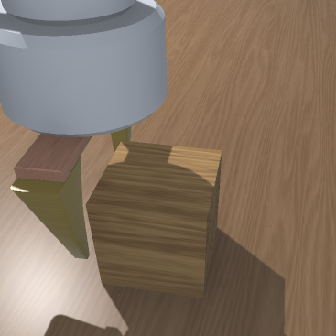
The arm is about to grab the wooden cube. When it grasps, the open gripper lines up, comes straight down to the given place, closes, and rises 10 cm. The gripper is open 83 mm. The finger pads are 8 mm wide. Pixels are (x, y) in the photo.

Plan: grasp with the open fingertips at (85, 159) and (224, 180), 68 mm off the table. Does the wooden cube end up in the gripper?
No.
